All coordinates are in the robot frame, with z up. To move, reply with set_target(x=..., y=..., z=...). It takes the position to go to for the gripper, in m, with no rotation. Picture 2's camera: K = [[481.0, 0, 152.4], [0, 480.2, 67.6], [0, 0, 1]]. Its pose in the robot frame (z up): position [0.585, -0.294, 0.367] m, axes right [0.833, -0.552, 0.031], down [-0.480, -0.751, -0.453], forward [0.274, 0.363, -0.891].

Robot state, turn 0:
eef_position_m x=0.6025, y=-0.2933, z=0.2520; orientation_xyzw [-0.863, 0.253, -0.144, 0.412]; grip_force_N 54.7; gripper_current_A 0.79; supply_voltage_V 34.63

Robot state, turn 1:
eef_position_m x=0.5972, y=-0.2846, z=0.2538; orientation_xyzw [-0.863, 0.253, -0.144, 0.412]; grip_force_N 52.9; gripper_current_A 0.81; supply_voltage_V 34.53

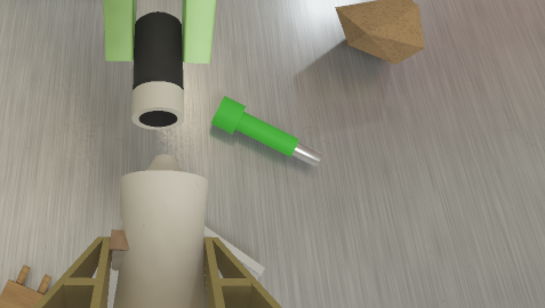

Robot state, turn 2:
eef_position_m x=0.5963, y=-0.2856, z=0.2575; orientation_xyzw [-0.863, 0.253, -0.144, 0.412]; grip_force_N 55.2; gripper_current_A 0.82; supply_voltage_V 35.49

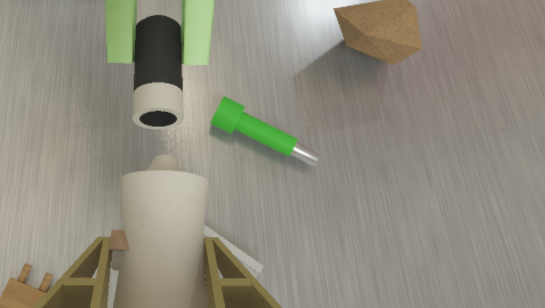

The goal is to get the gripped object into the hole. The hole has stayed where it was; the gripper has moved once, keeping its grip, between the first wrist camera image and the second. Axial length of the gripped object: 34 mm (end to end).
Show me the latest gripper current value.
0.82 A
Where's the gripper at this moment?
x=0.5963, y=-0.2856, z=0.2575
